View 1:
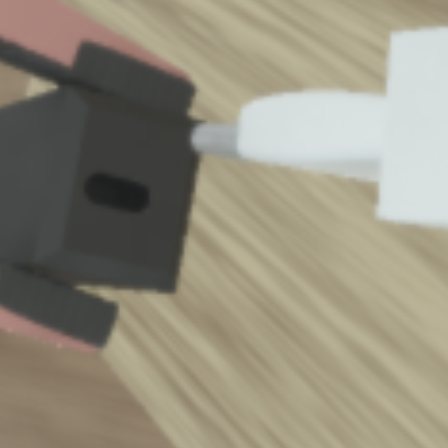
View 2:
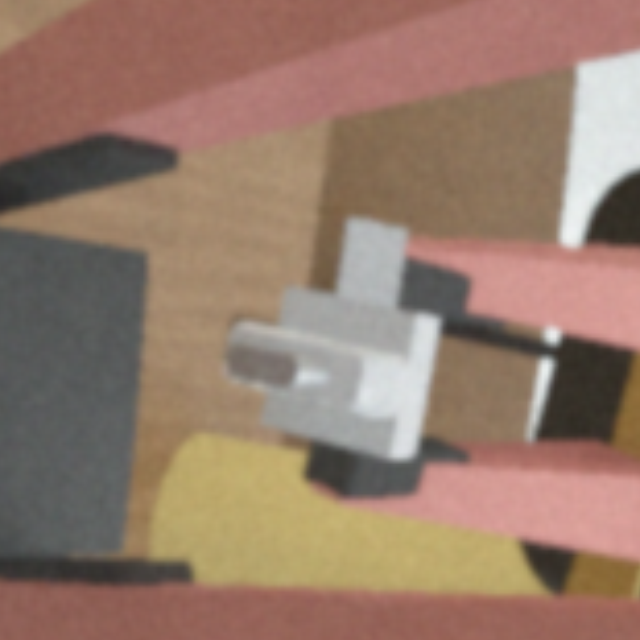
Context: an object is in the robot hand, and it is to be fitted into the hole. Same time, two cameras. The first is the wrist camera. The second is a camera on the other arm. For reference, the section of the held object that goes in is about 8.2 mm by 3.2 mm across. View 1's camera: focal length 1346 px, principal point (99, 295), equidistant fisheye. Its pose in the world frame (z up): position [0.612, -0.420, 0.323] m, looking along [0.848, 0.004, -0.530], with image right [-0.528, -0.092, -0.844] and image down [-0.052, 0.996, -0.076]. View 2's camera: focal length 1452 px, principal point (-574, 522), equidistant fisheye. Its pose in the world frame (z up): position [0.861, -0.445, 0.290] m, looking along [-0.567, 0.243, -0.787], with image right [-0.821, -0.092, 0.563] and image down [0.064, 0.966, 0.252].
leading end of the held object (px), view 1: (219, 142)
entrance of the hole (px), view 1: (118, 192)
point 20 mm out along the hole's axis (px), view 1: (183, 186)
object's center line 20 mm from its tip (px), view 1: (356, 139)
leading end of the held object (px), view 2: (261, 365)
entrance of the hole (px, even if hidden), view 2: (76, 402)
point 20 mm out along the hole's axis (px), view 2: (213, 411)
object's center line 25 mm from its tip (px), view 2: (326, 369)
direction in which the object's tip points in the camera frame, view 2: [-0.77, 0.07, -0.64]
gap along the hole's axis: 27.5 mm
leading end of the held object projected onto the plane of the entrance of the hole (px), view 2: (80, 345)
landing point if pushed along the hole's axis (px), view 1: (125, 156)
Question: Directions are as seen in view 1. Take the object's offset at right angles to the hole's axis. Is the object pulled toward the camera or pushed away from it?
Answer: pushed
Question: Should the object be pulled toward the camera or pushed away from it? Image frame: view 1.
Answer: pulled
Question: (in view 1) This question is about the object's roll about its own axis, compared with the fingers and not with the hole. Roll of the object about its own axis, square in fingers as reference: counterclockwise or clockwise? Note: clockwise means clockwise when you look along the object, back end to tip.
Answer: clockwise
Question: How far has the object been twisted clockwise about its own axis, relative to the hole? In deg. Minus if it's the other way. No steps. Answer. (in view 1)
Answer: -6.5
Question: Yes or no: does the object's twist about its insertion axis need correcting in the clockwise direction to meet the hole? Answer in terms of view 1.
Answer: Yes
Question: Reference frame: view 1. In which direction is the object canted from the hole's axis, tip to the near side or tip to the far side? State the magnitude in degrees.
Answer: 15.6° to the near side
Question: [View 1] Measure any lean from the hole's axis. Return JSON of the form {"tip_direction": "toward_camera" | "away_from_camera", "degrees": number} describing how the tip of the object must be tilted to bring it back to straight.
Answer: {"tip_direction": "away_from_camera", "degrees": 15.6}
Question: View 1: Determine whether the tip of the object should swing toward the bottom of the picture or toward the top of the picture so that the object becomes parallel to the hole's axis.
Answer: down
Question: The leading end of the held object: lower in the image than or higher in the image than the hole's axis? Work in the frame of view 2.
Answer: higher
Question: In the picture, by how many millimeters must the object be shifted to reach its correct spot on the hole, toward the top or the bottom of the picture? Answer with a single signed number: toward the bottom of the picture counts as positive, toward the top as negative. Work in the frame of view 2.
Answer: +4.6 mm
